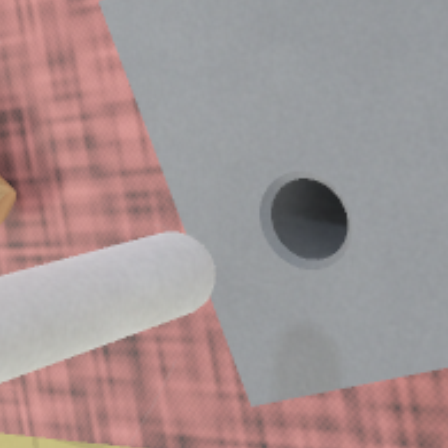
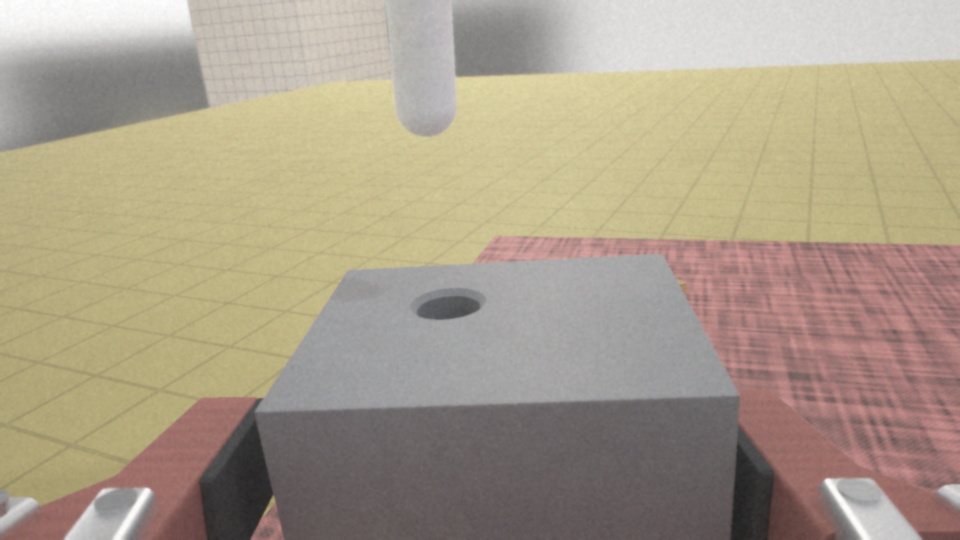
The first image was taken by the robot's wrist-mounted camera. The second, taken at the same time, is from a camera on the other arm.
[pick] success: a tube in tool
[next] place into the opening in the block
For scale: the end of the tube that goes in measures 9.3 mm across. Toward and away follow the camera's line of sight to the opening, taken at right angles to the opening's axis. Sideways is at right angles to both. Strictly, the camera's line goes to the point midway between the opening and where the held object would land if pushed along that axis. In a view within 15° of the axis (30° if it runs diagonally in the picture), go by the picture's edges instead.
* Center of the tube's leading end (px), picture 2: (428, 135)
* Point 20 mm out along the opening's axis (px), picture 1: (223, 252)
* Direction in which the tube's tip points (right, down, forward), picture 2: [0.04, 0.91, 0.40]
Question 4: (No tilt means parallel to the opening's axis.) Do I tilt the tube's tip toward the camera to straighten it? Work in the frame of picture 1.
Yes.
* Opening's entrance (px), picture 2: (447, 303)
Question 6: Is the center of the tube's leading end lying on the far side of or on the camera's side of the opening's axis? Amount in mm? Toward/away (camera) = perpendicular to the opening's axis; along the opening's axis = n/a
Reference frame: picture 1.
Camera's side, 1.5 mm
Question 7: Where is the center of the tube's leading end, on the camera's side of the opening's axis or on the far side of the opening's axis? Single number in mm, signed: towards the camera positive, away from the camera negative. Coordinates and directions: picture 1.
+1.5
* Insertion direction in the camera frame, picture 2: [0.08, 0.93, 0.36]
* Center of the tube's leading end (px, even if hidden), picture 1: (194, 267)
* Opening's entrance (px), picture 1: (304, 220)
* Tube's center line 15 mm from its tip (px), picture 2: (420, 32)
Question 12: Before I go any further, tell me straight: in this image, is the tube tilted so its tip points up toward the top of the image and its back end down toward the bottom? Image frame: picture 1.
No
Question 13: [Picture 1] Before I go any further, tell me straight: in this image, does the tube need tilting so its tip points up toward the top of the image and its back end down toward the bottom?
Yes
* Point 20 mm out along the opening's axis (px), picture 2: (435, 188)
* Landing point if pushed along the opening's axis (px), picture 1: (314, 218)
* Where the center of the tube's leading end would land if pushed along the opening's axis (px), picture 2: (446, 306)
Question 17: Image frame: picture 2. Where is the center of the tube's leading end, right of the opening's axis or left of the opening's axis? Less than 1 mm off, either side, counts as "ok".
ok
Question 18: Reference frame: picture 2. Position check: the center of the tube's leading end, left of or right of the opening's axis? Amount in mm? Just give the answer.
Left, 0.4 mm
